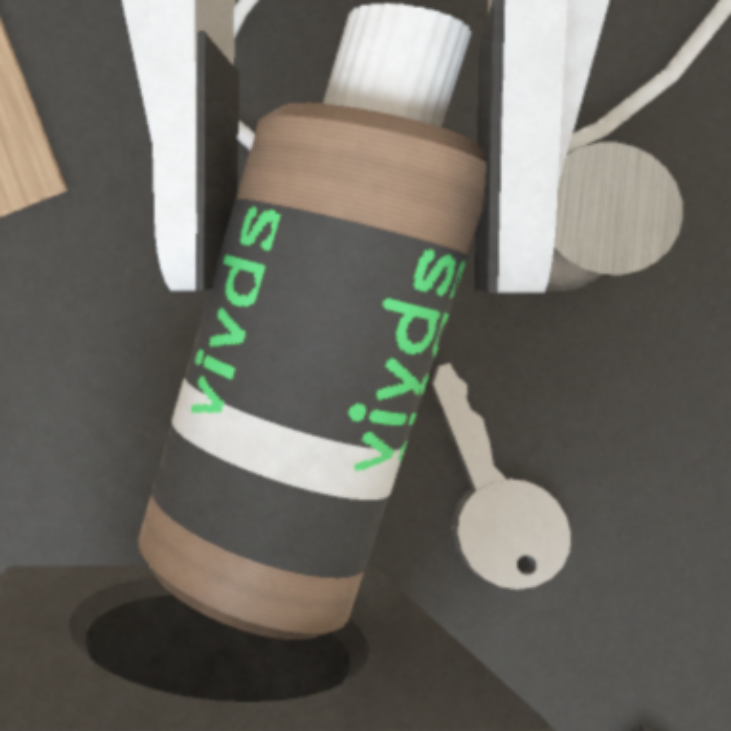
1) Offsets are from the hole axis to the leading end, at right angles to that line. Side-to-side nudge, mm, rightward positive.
-2.7 mm
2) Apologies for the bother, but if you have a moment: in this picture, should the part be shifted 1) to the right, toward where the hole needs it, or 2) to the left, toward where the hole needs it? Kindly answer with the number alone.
2
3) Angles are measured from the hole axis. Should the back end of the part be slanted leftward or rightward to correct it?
It should be slanted leftward.
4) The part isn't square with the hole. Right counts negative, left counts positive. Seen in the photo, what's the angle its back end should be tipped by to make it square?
15°
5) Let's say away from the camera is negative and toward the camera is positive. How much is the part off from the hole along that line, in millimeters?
-1.0 mm
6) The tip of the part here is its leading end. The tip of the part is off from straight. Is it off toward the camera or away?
away
